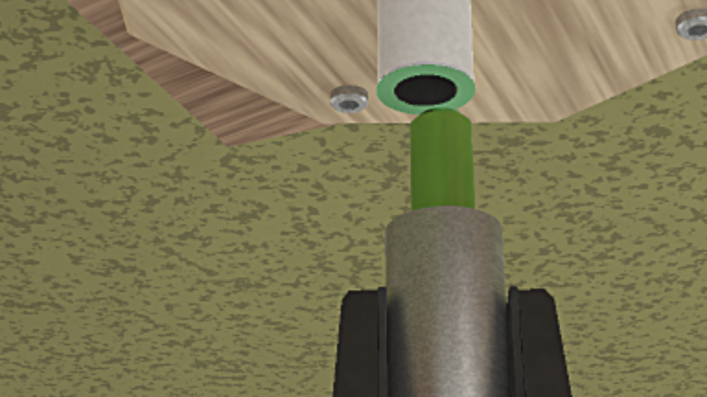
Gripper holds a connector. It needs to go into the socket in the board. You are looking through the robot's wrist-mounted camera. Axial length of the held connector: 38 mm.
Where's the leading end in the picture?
(440, 117)

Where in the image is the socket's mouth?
(425, 90)

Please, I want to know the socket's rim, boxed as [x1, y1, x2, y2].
[394, 73, 457, 106]

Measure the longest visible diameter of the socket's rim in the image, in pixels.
64 px

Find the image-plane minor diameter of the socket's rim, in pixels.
32 px

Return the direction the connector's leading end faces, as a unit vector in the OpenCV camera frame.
[-0.01, -0.91, 0.42]

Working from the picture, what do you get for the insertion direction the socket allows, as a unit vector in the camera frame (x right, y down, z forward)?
[-0.01, -0.91, 0.42]

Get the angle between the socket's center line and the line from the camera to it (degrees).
60 deg

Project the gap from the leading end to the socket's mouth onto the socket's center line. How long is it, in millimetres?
5.1 mm

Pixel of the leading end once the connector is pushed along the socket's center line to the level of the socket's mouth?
(439, 68)

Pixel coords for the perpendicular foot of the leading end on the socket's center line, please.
(426, 138)

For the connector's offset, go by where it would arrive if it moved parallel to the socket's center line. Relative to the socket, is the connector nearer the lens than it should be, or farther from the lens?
Nearer

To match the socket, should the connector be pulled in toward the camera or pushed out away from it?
Pushed out

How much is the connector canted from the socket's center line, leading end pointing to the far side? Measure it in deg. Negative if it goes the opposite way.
0

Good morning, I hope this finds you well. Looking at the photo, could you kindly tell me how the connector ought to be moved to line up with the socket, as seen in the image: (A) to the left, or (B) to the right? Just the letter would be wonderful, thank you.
A

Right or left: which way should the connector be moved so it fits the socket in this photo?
left
